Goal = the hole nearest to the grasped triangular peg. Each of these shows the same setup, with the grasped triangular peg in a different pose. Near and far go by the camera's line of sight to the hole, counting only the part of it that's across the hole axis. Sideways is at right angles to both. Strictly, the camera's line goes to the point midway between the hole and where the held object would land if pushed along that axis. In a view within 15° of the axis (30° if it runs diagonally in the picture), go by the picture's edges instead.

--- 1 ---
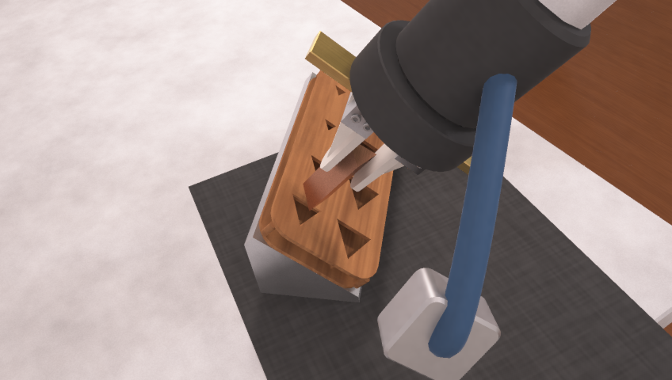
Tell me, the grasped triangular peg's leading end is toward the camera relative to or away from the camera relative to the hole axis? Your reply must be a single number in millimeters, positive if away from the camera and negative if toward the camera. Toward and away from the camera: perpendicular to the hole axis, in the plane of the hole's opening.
+6.1
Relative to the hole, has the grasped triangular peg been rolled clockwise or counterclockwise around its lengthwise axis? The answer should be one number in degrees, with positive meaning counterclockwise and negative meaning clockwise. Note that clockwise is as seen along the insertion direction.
0
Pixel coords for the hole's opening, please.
[305, 210]
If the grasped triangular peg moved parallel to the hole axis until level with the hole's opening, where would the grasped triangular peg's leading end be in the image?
[307, 202]

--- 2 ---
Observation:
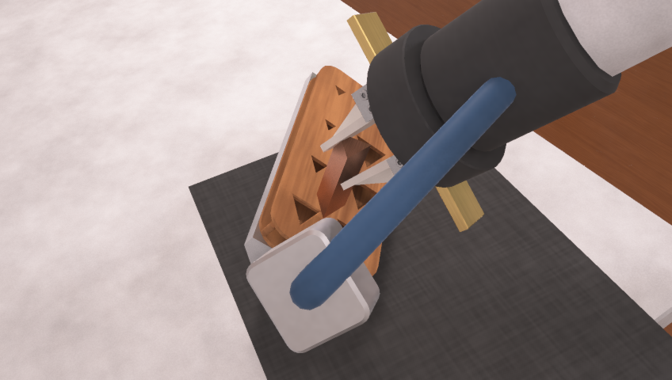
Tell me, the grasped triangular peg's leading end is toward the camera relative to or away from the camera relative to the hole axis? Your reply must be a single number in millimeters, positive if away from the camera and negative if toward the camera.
+3.8
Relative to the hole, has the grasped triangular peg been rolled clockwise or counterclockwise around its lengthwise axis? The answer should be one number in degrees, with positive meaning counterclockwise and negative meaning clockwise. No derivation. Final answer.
-5
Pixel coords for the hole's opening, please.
[305, 210]
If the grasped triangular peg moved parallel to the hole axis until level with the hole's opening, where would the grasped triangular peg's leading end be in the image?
[315, 216]

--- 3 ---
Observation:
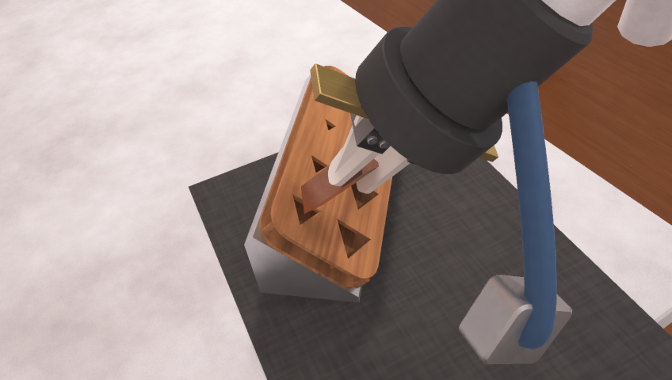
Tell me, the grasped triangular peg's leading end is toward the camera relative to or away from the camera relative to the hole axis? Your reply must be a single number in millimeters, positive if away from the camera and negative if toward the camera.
+1.9
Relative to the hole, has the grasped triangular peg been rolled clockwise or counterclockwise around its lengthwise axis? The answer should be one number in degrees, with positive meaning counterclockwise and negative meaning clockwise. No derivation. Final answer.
-5
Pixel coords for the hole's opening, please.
[305, 210]
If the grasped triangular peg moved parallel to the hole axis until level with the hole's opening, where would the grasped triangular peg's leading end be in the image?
[304, 206]

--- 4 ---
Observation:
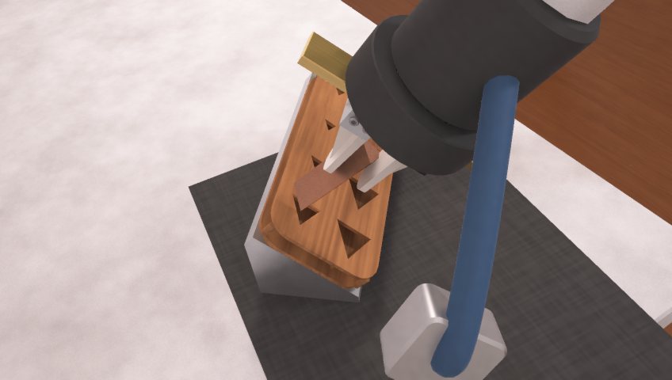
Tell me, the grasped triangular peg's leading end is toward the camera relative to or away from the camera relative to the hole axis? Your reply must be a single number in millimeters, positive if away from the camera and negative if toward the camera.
-10.0
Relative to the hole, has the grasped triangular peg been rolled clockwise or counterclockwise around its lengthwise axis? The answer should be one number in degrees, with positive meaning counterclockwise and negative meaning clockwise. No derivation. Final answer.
-1
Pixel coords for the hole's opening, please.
[305, 210]
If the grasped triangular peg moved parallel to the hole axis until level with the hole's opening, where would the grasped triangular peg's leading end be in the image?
[290, 210]

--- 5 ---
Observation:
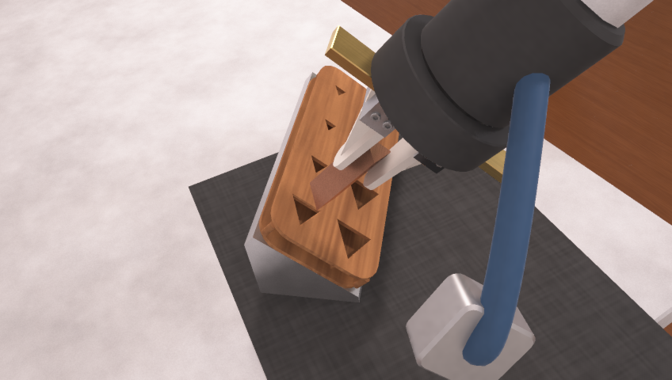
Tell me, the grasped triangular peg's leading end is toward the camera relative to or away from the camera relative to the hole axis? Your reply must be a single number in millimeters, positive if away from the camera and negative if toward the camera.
0.0
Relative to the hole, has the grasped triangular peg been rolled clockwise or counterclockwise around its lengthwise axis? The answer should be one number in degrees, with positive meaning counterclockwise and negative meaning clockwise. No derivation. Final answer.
0
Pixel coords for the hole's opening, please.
[305, 210]
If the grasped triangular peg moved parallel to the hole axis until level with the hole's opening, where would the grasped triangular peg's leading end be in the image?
[305, 210]

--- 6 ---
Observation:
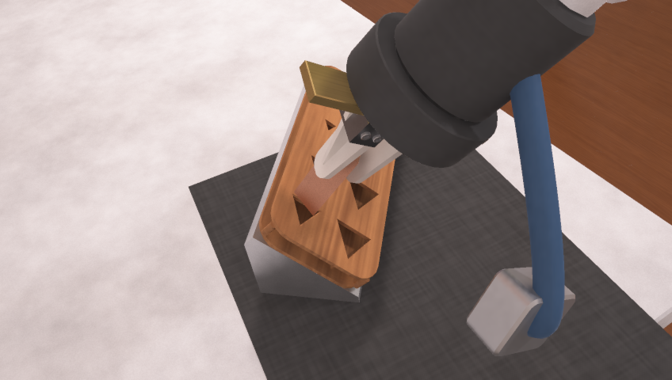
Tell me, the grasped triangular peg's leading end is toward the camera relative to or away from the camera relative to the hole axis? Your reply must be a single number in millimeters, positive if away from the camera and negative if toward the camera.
-3.8
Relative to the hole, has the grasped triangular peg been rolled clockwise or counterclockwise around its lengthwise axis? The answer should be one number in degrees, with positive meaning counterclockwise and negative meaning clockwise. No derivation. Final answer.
+27
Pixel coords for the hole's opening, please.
[305, 210]
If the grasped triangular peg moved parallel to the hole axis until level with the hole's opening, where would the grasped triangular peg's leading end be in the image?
[298, 209]

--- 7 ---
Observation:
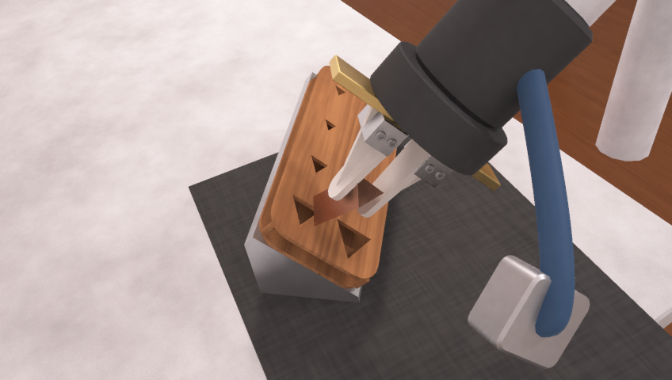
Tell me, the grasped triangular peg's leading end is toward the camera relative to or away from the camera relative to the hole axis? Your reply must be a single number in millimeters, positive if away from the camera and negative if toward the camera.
+3.9
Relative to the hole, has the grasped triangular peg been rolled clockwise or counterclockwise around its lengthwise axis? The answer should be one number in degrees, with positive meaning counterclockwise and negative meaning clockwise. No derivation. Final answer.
-4
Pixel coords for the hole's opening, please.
[305, 210]
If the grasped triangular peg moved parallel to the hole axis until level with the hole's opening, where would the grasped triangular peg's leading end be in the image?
[315, 216]

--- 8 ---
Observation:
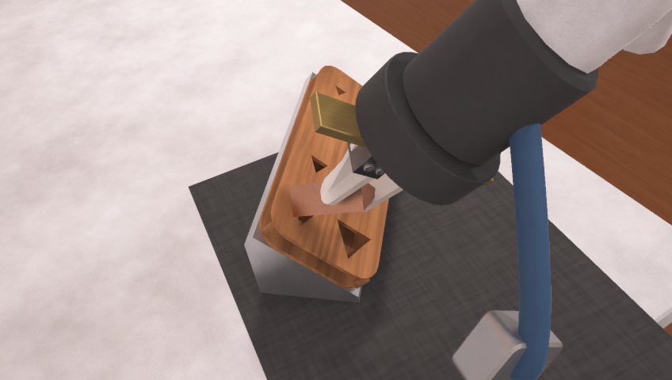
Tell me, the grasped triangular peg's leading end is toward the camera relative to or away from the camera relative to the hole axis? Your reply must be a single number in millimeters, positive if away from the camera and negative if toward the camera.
-3.9
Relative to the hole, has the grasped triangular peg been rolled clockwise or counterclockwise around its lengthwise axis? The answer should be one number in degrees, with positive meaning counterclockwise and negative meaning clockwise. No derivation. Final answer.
+13
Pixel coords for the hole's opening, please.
[305, 210]
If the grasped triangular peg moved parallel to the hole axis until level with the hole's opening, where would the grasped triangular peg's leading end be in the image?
[293, 203]
